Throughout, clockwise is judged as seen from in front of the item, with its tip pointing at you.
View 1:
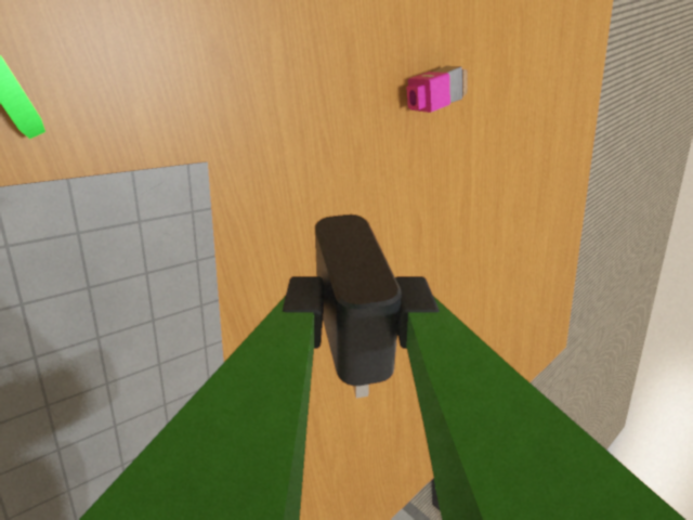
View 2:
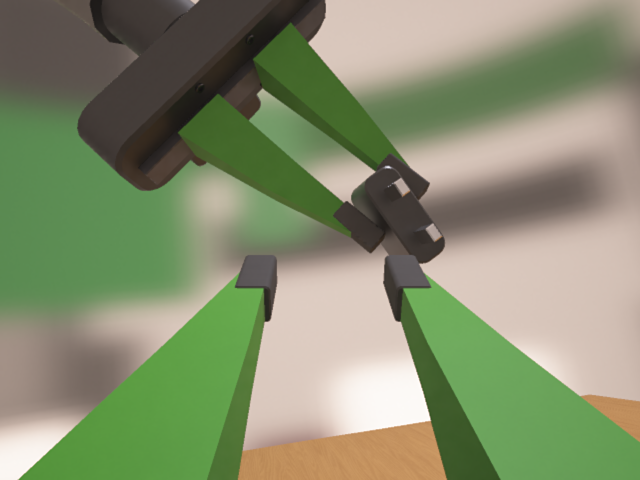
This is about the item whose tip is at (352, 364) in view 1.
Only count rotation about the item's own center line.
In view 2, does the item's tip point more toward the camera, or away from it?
Toward
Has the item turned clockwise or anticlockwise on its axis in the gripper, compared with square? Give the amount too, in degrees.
12° clockwise
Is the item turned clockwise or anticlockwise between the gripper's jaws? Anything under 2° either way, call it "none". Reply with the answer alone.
Clockwise
